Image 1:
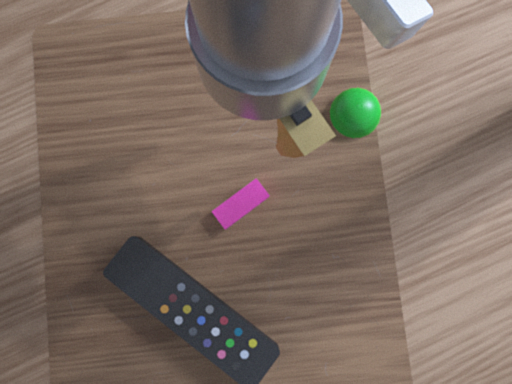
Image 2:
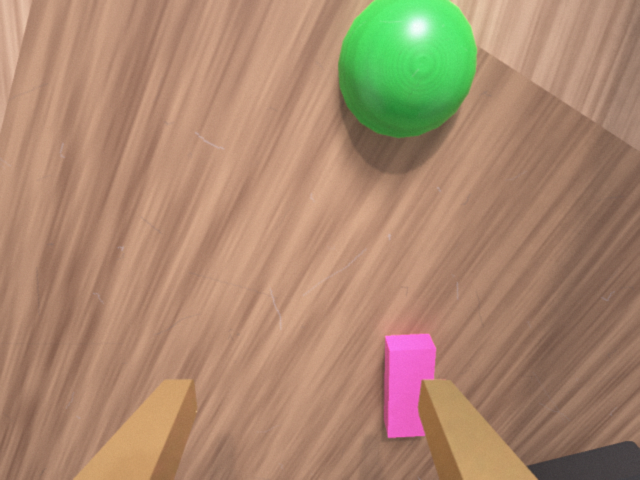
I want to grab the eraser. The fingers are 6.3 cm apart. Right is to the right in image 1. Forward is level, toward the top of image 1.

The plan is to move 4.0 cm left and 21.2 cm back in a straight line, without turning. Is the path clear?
Yes.
